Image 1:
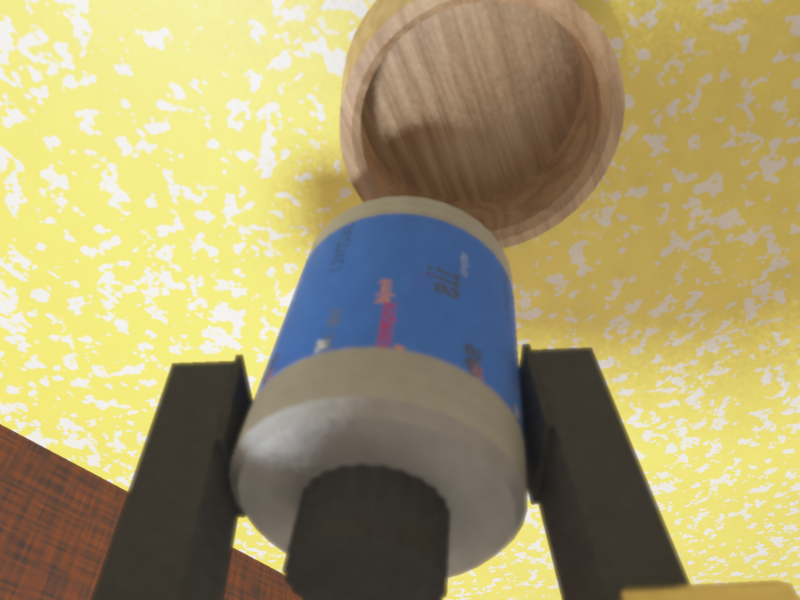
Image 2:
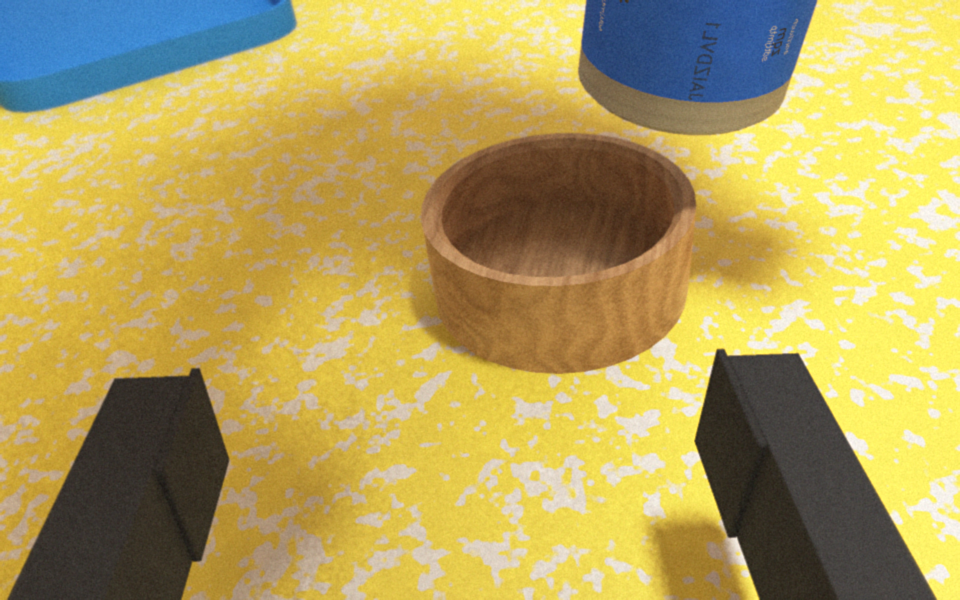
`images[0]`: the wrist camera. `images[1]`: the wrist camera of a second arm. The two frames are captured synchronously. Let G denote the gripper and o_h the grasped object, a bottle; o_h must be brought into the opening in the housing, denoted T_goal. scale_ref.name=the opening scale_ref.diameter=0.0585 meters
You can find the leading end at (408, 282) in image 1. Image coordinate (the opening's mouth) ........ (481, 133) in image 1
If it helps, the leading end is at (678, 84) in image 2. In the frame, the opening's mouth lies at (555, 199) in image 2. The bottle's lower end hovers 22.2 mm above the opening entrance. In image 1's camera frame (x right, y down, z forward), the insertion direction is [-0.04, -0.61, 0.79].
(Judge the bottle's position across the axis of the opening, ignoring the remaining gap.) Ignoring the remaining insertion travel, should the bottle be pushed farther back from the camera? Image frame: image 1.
No.
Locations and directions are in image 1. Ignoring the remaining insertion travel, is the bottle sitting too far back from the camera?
Yes.
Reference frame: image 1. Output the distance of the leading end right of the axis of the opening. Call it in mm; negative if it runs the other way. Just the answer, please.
-24
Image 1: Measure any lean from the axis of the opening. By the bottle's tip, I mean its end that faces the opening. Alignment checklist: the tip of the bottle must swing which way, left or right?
left
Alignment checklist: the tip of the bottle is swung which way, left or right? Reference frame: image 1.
right
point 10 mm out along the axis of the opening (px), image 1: (487, 151)
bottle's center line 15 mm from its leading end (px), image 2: (691, 24)
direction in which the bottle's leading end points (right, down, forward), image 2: [-0.02, 0.71, 0.70]
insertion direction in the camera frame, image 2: [0.10, 0.76, 0.64]
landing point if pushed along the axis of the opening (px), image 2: (672, 164)
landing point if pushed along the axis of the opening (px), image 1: (404, 233)
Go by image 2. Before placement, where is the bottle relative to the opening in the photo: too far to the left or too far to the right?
It's too far to the right.
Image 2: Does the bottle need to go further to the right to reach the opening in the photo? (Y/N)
N
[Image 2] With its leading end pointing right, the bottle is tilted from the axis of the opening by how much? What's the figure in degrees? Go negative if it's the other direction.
-7.3
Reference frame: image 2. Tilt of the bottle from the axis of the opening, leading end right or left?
left
